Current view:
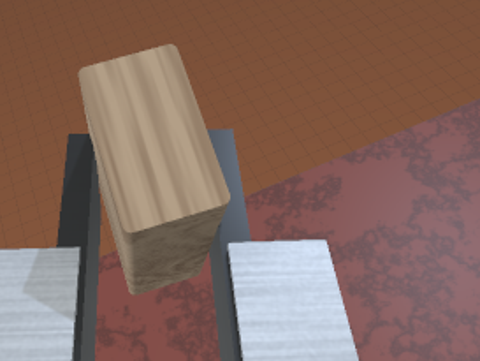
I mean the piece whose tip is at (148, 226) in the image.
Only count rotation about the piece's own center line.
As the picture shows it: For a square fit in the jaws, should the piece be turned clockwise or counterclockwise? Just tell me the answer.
clockwise
